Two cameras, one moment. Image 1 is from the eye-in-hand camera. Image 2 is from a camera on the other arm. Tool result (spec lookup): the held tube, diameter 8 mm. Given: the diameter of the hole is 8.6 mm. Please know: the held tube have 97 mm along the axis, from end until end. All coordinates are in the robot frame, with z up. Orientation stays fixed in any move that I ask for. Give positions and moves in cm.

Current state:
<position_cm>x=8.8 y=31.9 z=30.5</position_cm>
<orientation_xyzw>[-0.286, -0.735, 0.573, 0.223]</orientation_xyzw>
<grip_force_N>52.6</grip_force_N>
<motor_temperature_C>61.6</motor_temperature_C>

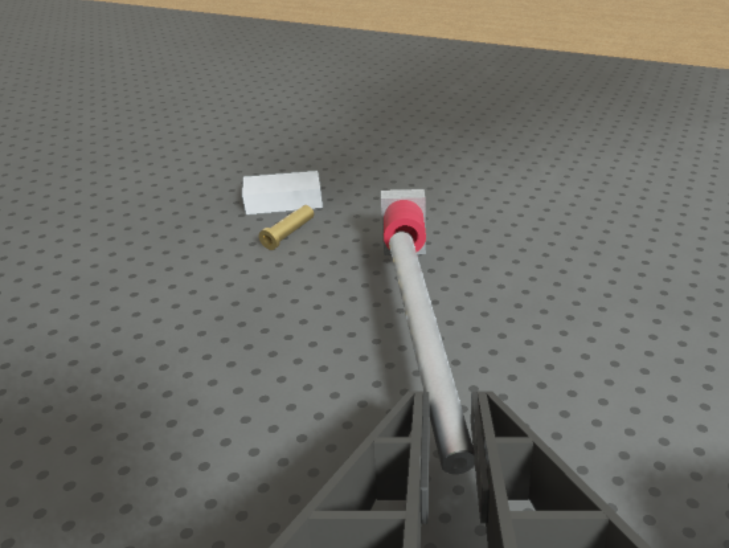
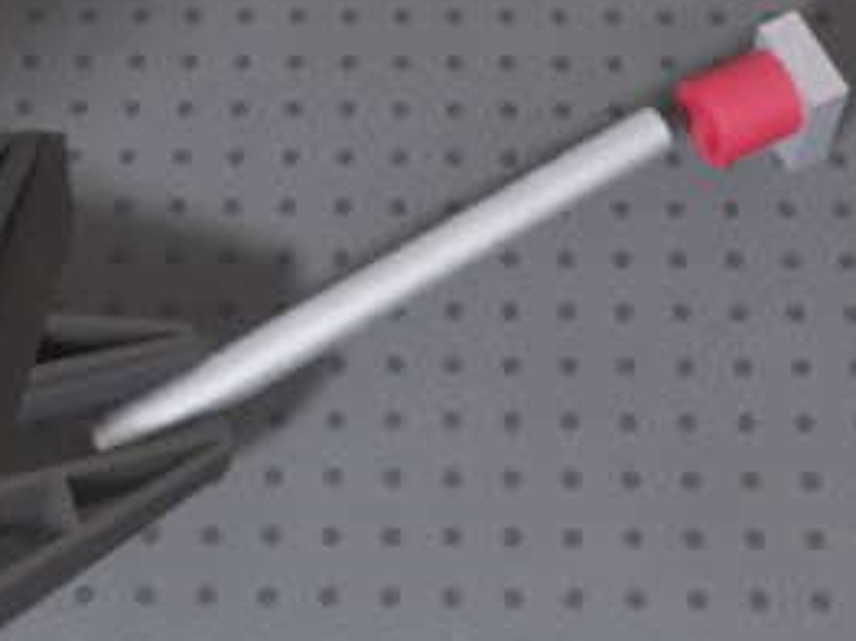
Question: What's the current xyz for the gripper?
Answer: x=8.8 y=31.9 z=30.5
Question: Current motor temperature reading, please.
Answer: 61.6 C
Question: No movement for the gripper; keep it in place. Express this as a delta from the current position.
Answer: x=0.0 y=0.0 z=0.0
